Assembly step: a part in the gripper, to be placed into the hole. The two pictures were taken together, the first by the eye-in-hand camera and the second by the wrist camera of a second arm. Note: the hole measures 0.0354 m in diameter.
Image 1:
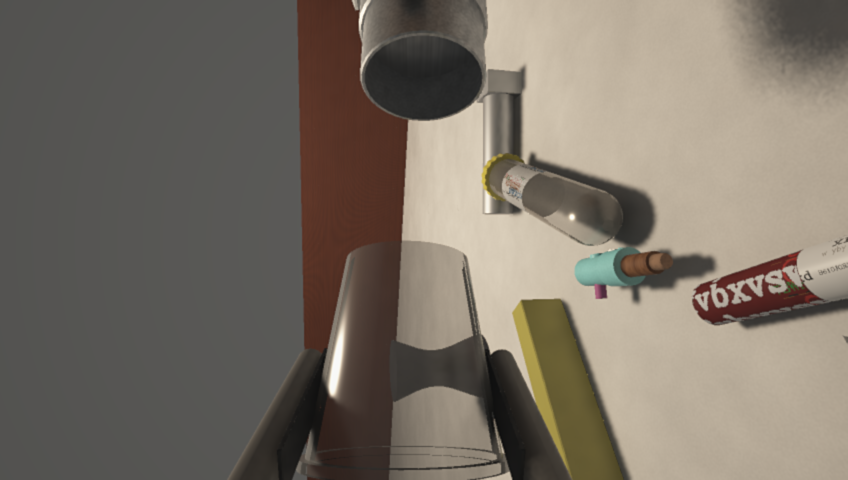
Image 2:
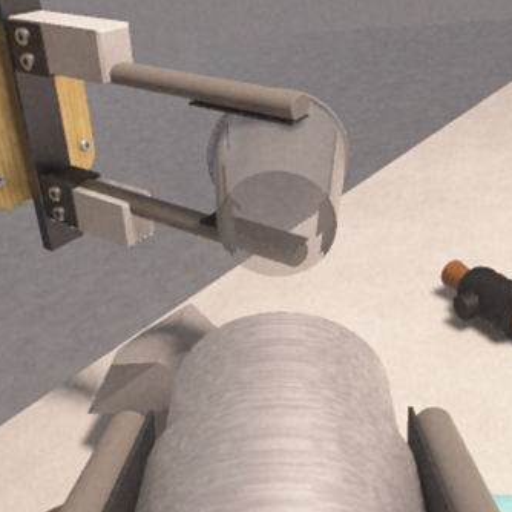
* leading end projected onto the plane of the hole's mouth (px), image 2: (272, 381)
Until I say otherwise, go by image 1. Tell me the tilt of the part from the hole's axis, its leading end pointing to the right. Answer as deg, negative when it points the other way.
0
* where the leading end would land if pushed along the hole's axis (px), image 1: (410, 78)
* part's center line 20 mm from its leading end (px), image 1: (406, 344)
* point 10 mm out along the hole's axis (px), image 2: (282, 361)
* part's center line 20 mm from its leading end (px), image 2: (278, 192)
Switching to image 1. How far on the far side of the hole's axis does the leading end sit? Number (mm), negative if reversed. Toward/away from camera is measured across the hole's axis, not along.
-1.6
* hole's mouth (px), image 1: (423, 82)
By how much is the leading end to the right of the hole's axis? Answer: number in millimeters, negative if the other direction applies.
-3.9
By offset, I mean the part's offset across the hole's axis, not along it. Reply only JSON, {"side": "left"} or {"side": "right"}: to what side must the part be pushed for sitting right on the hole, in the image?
{"side": "right"}
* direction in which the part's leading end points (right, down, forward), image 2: [0.01, 0.49, -0.87]
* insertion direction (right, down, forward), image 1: [0.00, -0.93, 0.36]
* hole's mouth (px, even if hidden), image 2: (282, 397)
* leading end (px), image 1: (407, 262)
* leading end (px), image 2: (277, 226)
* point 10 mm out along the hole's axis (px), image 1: (423, 110)
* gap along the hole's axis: 57.6 mm
